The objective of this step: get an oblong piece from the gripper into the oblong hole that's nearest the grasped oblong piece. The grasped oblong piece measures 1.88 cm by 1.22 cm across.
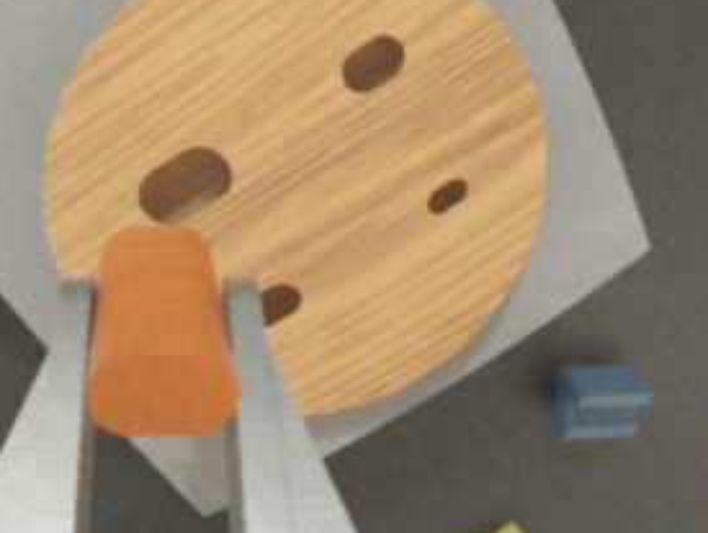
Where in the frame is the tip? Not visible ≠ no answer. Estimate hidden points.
(155, 258)
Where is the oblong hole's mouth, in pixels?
(185, 188)
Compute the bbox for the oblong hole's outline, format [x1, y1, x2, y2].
[138, 146, 232, 228]
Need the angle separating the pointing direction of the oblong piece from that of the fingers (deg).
24
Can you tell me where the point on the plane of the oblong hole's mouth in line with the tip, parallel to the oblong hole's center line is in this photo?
(157, 209)
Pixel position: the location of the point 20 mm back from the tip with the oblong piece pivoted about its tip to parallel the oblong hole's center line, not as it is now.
(154, 316)
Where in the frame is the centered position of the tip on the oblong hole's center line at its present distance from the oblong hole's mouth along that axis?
(188, 234)
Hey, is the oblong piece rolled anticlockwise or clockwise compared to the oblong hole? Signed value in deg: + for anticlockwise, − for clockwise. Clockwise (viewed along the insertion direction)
-35
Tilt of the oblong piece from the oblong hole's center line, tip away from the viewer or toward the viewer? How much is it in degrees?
1° away
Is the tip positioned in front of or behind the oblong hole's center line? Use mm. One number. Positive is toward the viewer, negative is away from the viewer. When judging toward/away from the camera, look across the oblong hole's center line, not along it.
-4.4
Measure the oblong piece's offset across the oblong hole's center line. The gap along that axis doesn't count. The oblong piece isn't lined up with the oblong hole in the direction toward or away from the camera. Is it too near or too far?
Too far
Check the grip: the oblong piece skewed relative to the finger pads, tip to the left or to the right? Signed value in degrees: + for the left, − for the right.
1
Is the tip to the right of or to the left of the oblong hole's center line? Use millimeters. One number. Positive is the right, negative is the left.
-5.7
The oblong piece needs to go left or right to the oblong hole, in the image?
Right
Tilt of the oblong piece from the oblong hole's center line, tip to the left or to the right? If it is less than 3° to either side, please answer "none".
none
